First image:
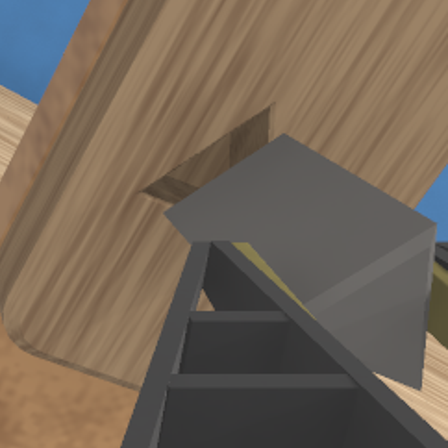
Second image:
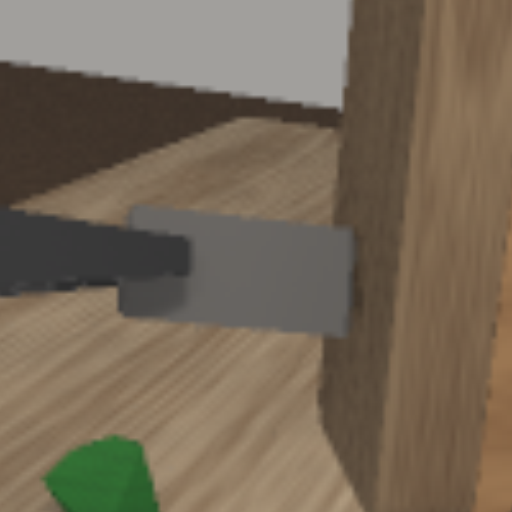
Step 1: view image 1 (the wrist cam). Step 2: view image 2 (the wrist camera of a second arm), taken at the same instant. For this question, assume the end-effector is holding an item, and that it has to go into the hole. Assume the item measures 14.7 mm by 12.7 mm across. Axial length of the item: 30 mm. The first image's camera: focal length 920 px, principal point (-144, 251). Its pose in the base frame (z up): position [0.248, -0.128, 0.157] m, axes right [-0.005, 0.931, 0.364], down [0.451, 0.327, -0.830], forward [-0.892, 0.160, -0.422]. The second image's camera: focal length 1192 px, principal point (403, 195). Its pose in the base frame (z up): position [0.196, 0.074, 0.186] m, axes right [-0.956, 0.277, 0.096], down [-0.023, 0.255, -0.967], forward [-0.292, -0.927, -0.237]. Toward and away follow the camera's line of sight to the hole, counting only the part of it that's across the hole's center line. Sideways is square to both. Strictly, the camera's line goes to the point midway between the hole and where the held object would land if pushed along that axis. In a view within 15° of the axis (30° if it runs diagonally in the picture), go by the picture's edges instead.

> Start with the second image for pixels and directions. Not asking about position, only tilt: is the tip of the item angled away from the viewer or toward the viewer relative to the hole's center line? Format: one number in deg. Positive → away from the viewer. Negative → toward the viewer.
-1
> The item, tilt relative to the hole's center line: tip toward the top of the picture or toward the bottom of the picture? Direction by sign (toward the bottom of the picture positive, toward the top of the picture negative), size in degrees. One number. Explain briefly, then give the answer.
Tip at (347, 288)
20 mm back along its center line: (200, 273)
If it were straight, that would be at (199, 288)
The difference has a component of 14.8 px toward the top of the picture
At about 7.62 px/mm, that's 14.8 / 7.62 = 1.9 mm
Its tail end leans asin(1.9 / 20) = 5° that way, so its tip points toward the bottom of the picture
Answer: 5
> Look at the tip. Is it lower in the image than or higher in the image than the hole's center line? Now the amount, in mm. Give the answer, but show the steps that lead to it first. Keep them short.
Tip at (347, 288), hole at (352, 275)
Gap along the axis ≈ 1.1 mm
Pushed straight in, it lands at (354, 288)
Its miss has a component of 12.9 px toward the bottom of the picture
Scale that way ≈ 7.31 px/mm
Offset = 12.9 / 7.31 = 1.8 mm
Answer: lower, 1.8 mm
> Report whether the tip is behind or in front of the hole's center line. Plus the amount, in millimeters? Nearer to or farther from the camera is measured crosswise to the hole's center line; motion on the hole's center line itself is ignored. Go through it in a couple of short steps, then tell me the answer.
The second image: tip at (347, 288), hole at (352, 275)
The first image: tip at (239, 201), hole at (225, 181)
Let g be the gap along the axis, d the offset away from the second image's camera, and s the offset downward in the second image
s ≈ 1.8 mm
In the second image it looks 0.7 mm out along the axis: 0.97 g + 0.25 d = 0.7
In the first image it looks 2.5 mm out along the axis: 0.51 g - 0.65 d + 0.57 s = 2.5
Solving: g = 1.1 mm, d = -1.4 mm
Answer: in front, 1.4 mm
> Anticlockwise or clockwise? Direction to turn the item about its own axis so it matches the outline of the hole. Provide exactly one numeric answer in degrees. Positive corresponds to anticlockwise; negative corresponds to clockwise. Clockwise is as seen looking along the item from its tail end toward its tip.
1
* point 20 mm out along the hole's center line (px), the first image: (304, 267)
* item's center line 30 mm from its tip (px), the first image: (376, 319)
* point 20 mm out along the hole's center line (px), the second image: (206, 275)
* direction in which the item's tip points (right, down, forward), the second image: [0.96, 0.12, 0.26]
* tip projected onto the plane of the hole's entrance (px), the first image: (235, 197)
